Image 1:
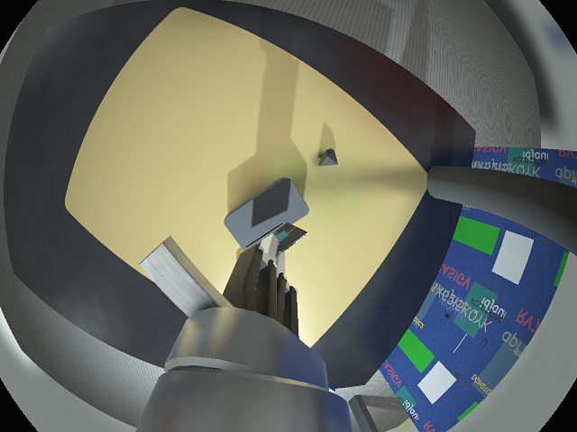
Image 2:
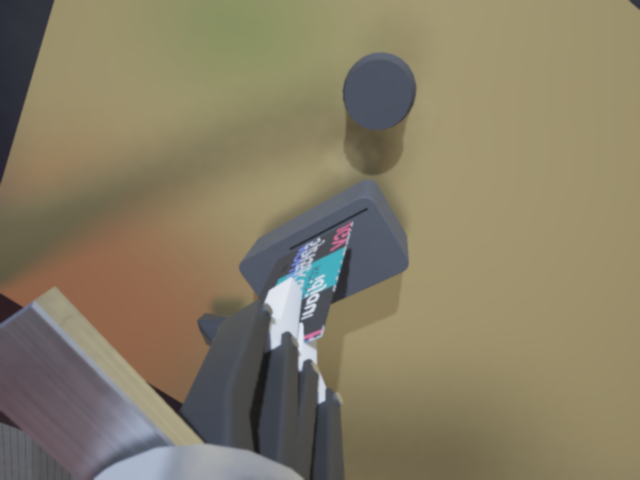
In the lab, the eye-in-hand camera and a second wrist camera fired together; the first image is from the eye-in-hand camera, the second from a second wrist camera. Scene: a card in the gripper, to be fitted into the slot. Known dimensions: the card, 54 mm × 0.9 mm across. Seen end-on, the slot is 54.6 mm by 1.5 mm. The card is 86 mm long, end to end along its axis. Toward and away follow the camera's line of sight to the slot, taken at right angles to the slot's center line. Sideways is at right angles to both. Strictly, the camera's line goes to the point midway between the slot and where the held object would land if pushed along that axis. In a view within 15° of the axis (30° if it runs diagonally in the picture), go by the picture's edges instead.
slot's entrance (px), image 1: [263, 235]
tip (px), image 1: [269, 236]
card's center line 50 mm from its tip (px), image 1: [274, 244]
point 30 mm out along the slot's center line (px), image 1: [265, 243]
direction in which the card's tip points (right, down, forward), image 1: [-0.19, -0.06, 0.98]
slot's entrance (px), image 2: [327, 230]
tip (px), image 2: [313, 241]
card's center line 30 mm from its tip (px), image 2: [300, 273]
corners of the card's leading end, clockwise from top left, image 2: [279, 258], [350, 222], [350, 223], [279, 259]
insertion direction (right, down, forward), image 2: [0.15, -0.41, 0.90]
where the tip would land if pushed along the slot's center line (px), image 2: [316, 233]
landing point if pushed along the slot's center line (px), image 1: [268, 233]
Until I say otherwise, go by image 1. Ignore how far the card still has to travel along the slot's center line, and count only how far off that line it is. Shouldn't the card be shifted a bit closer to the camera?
No
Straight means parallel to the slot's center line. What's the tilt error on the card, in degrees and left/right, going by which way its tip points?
3.5° left
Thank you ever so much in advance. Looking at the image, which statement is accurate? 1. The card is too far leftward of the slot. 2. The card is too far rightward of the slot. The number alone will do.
2
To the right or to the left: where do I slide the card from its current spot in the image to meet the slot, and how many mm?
To the left, 7 mm
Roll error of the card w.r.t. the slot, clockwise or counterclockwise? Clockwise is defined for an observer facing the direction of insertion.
counterclockwise
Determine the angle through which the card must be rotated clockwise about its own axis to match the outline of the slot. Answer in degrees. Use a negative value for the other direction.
2.1
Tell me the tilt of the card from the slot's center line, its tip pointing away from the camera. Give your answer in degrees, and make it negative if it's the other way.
7.9
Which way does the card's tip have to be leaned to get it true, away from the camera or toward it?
Toward
